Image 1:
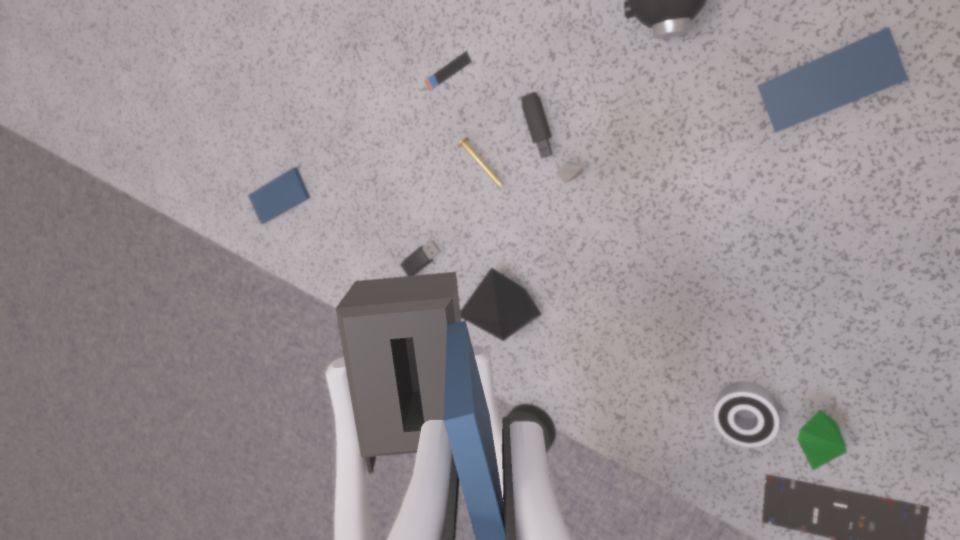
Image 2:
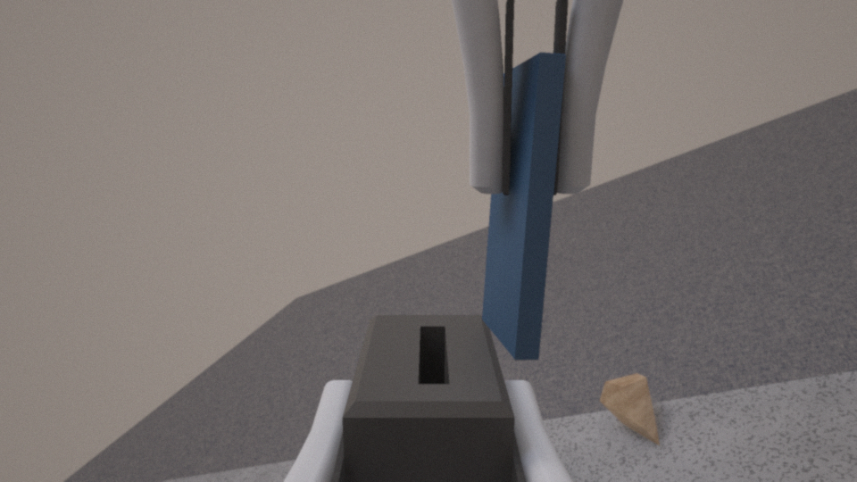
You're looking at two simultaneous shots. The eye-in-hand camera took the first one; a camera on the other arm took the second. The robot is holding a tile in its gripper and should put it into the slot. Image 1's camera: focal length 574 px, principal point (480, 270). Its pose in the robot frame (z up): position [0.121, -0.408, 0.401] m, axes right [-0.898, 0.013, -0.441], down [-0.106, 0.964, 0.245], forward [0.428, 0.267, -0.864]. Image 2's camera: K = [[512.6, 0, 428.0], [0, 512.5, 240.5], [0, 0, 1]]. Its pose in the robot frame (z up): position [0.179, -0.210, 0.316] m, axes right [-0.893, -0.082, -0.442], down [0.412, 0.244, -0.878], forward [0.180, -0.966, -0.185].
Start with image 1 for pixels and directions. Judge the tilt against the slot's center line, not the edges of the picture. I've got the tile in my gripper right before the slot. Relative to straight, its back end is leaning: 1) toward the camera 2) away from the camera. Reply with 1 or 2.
1
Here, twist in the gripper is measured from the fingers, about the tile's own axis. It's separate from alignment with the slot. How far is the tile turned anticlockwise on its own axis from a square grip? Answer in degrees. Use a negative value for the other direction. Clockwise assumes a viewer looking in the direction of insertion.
15
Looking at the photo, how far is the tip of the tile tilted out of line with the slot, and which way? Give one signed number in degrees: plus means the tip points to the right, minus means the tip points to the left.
-2°
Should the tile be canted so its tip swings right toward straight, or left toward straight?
Right
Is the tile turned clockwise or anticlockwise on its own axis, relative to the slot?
anticlockwise
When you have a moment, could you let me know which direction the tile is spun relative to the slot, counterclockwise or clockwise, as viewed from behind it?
Counterclockwise
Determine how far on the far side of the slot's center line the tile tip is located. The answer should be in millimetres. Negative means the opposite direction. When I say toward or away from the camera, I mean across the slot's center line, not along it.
-8.9
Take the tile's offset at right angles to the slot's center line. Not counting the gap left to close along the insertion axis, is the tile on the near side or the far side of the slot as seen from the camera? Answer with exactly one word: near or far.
near
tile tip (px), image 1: (468, 369)
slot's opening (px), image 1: (408, 385)
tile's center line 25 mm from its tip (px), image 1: (471, 402)
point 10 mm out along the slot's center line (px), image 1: (404, 401)
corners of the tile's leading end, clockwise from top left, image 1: (446, 324), (465, 320), (489, 413), (471, 418)
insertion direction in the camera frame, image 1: [0.00, -0.27, 0.96]
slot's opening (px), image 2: (433, 351)
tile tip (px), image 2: (507, 337)
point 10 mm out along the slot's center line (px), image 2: (433, 314)
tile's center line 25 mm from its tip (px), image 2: (514, 242)
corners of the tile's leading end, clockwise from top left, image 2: (481, 319), (501, 320), (538, 360), (514, 360)
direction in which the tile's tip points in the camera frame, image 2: [-0.05, 0.99, 0.15]
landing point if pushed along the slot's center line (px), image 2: (506, 344)
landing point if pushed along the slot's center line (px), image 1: (468, 367)
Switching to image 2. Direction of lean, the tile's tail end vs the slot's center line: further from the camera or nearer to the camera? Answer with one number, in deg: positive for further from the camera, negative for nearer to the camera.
6
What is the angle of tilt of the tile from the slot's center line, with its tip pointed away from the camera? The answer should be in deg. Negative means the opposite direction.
-6
